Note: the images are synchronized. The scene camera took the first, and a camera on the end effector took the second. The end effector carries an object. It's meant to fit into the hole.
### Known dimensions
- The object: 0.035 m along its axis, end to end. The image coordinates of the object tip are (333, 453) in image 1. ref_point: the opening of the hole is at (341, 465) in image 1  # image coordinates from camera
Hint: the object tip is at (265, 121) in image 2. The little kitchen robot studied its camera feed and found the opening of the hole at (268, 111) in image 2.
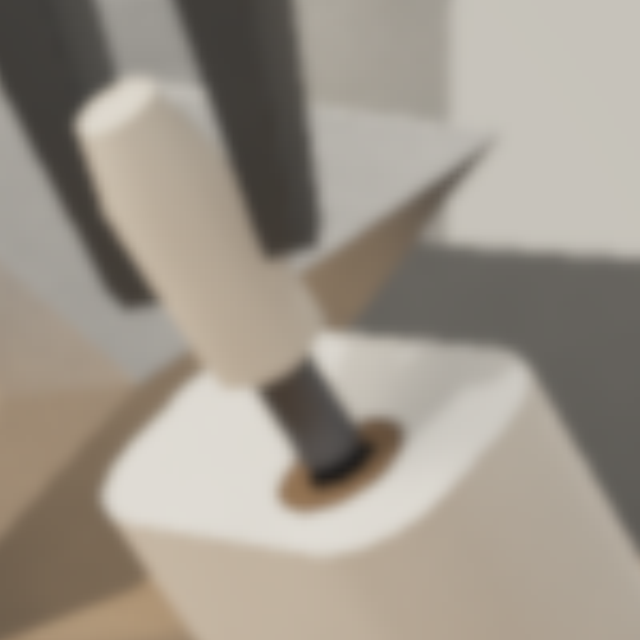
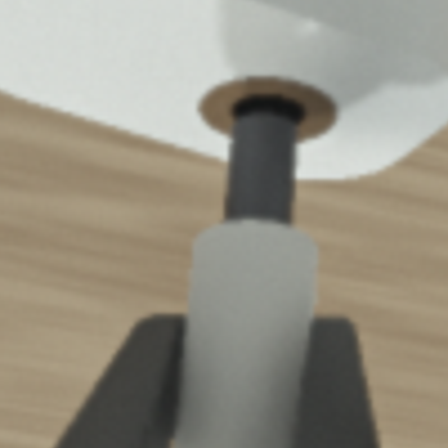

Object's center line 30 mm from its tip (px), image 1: (149, 159)
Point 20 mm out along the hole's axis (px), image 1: (220, 272)
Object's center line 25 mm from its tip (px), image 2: (241, 424)
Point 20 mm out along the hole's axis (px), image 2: (250, 347)
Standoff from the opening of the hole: 1.1 mm
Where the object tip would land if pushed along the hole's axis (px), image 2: (266, 109)
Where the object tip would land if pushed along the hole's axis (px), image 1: (340, 463)
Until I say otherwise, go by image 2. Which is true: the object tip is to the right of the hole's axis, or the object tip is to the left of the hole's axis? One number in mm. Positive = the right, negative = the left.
-0.2
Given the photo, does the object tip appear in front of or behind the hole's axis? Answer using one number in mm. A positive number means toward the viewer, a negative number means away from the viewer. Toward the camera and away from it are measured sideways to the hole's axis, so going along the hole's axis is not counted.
0.2
